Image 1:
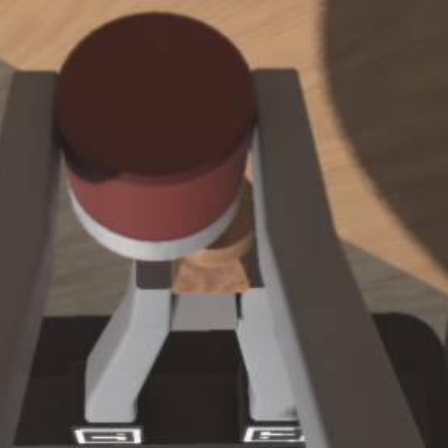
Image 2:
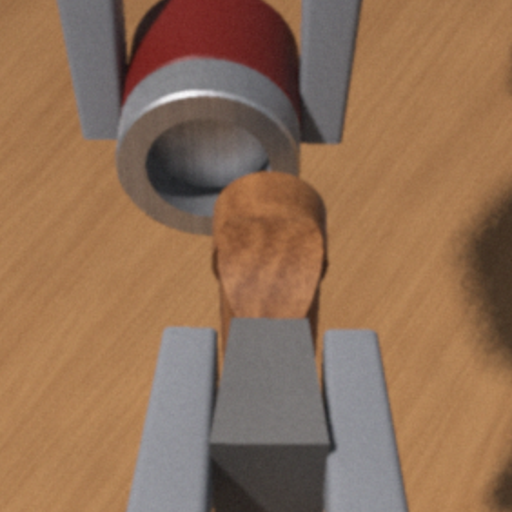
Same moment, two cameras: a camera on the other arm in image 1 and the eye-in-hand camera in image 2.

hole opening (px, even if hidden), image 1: (156, 181)
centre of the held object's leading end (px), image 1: (211, 205)
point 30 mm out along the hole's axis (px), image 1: (156, 261)
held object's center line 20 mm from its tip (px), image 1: (207, 248)
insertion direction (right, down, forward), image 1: [0.00, -0.46, -0.89]
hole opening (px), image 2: (208, 169)
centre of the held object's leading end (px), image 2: (270, 211)
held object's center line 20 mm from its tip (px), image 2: (269, 339)
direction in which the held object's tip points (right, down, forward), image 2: [-0.01, -0.81, 0.58]
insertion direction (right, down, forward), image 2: [-0.01, -0.77, 0.63]
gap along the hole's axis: 8 mm
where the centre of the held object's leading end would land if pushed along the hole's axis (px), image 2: (270, 169)
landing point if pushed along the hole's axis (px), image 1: (214, 181)

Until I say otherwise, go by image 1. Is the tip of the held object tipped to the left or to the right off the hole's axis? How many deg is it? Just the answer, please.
0 degrees

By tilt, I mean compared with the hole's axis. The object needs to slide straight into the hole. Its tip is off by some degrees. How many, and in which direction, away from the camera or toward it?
4 degrees, toward the camera.

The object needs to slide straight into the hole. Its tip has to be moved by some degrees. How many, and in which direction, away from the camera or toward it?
4 degrees, away from the camera.

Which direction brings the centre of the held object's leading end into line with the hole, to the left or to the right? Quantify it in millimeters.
left, 8 mm

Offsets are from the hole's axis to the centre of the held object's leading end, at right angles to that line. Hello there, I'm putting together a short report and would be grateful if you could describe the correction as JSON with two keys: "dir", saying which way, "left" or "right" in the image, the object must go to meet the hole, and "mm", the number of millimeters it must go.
{"dir": "left", "mm": 8}
